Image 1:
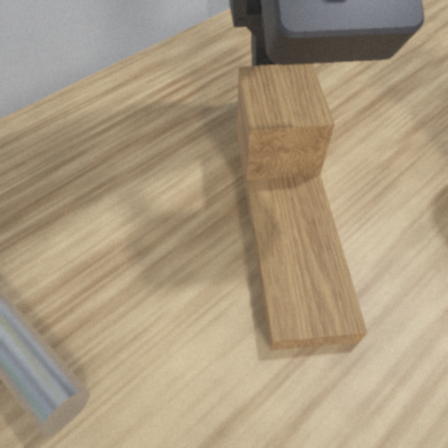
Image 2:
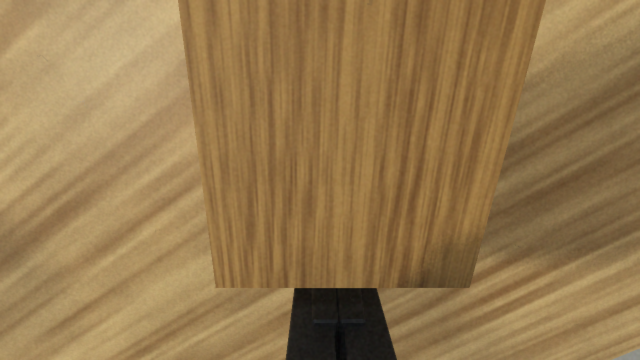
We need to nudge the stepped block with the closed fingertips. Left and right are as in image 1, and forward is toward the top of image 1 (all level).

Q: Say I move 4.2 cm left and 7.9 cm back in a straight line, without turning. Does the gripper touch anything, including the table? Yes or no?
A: Yes
